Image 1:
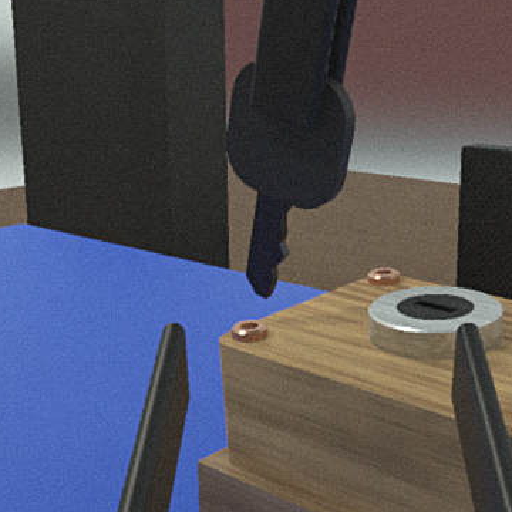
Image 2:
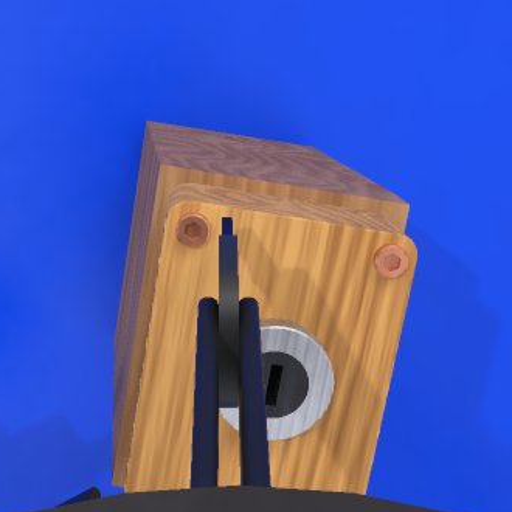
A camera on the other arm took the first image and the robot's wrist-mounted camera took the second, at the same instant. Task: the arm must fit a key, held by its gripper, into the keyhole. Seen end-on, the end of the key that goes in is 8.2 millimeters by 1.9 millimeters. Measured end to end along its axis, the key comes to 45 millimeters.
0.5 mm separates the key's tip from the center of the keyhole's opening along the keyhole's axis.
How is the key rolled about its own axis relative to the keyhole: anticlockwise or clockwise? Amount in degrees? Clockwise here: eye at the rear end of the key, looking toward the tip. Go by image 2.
10° anticlockwise
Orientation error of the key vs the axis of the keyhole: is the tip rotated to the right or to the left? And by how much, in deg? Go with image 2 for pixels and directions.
5° right
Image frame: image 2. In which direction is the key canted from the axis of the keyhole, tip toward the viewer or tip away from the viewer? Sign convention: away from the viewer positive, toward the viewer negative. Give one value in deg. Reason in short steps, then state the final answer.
If it were straight, the key would be seen about 11° from end-on
It's seen about 26° from end-on
Its rear end leans 26 - 11 = 15° away from the viewer, so its tip points toward the viewer
Final answer: -15
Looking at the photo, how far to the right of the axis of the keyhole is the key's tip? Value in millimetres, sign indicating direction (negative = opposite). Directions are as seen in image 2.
-1.6
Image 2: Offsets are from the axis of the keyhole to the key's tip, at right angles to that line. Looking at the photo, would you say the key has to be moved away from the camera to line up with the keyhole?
Yes
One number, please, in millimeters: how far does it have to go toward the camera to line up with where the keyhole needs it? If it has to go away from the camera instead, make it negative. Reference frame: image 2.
-33.1 mm
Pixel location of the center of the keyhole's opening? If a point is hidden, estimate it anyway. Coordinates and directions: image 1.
(435,306)
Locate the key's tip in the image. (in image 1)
(263,295)
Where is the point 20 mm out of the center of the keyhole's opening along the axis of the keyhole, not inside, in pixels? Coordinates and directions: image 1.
(434,200)
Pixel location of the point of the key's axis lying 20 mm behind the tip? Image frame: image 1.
(278,200)
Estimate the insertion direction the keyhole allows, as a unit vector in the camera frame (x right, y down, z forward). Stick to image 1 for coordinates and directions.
[0.05, 0.95, 0.31]
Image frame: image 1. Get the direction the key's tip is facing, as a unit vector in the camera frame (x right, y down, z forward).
[-0.16, 0.87, 0.47]
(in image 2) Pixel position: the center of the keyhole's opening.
(273,385)
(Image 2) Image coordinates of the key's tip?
(226,229)
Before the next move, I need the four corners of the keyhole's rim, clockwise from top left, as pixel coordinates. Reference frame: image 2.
(271,363), (283,365), (275,406), (263,404)
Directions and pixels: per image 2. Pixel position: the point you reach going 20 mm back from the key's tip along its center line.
(227,280)
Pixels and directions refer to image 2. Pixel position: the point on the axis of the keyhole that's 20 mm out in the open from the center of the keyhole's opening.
(283,424)
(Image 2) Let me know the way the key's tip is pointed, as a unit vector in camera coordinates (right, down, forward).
[0.00, -0.48, 0.88]
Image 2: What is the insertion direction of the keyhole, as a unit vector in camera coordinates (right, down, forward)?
[-0.04, -0.23, 0.97]
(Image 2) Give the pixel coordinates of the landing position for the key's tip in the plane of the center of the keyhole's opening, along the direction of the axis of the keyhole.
(226,228)
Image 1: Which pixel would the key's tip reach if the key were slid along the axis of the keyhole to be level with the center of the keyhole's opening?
(263,297)
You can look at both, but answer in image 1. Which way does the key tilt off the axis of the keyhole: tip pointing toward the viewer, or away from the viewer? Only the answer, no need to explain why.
Away
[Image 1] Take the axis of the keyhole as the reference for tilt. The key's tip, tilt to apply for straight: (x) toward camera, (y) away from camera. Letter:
x
